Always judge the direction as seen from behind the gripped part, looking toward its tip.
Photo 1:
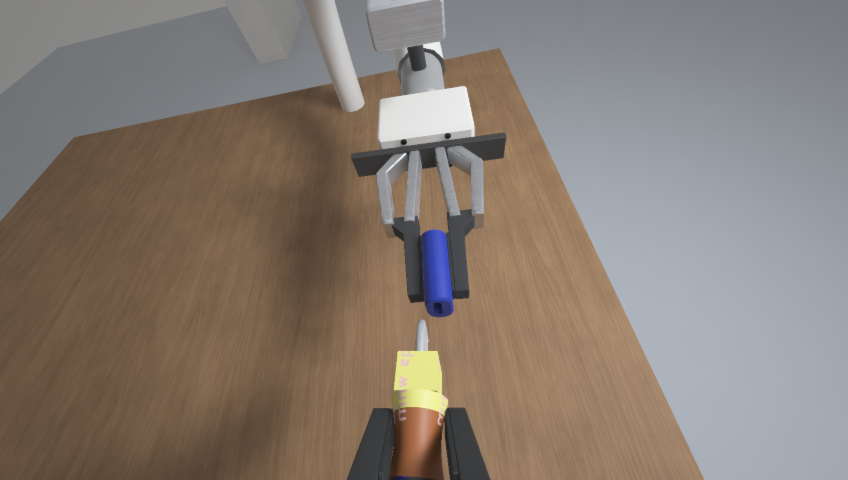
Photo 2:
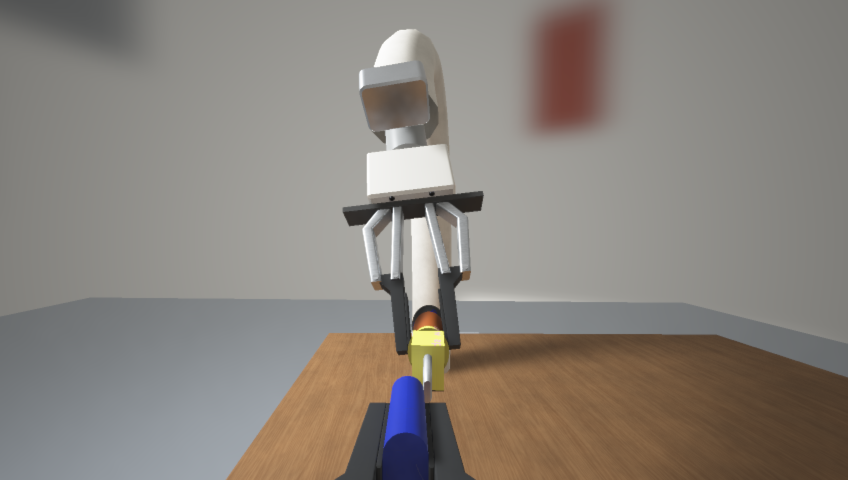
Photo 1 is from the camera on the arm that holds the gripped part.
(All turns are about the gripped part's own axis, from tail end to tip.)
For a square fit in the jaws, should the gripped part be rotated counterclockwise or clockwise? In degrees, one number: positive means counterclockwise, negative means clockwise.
-6

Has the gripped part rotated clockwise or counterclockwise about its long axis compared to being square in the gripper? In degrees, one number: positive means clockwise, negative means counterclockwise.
-6
